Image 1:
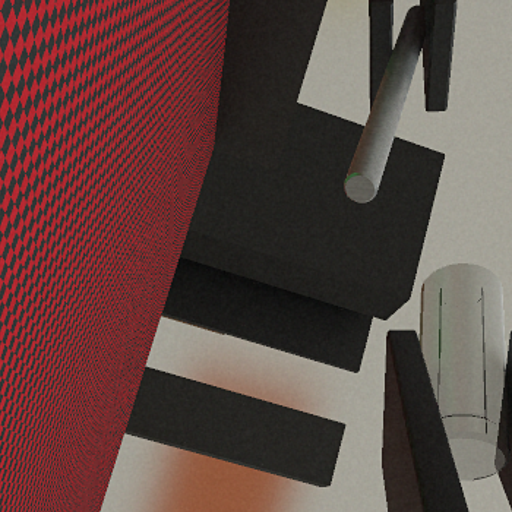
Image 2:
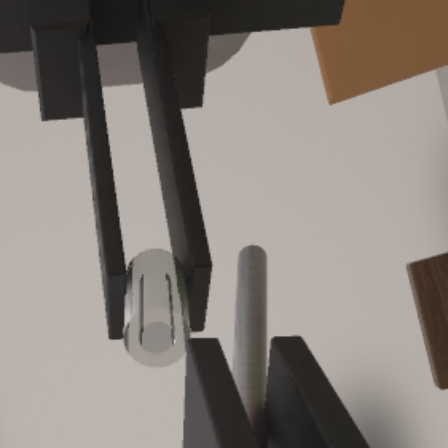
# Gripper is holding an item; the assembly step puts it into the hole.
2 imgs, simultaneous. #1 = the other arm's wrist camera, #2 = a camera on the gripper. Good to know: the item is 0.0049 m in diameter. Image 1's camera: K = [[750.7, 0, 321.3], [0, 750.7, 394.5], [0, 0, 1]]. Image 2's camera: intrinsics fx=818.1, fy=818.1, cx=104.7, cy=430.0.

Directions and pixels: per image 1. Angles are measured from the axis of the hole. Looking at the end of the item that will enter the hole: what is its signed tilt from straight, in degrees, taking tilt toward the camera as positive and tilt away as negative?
8°

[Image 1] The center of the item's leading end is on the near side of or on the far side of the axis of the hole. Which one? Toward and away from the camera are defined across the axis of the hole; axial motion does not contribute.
Near side

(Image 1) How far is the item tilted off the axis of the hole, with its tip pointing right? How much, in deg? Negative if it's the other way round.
-6

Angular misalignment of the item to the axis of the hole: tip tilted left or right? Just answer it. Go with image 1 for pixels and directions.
Left

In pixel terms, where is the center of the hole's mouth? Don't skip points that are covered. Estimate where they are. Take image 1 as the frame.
(461, 292)

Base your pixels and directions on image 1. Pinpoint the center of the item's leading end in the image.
(360, 189)

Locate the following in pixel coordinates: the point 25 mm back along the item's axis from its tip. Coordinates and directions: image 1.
(388, 106)

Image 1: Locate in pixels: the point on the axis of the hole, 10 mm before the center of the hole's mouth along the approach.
(461, 246)

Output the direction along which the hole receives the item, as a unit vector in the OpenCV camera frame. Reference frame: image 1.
[-0.10, 0.82, -0.57]

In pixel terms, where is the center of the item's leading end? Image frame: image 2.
(252, 257)

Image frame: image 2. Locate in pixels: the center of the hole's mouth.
(157, 338)

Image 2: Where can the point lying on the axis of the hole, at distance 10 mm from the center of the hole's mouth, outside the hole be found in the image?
(158, 364)

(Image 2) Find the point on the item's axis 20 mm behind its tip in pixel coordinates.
(250, 322)

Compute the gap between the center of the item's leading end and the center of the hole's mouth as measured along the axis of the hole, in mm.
3.1

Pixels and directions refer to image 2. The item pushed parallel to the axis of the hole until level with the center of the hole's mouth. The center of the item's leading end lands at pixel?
(250, 250)

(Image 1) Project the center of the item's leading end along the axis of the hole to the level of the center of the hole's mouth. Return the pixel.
(358, 204)
